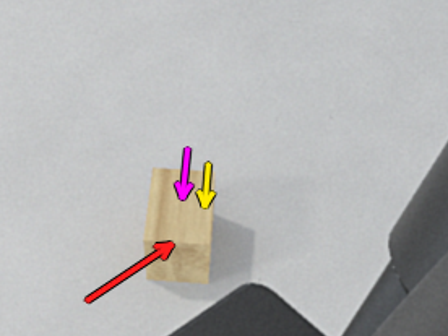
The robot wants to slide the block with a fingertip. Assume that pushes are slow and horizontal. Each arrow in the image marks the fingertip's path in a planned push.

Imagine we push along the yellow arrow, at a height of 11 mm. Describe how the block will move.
It slides, and turns clockwise by about 20° (seen from above).
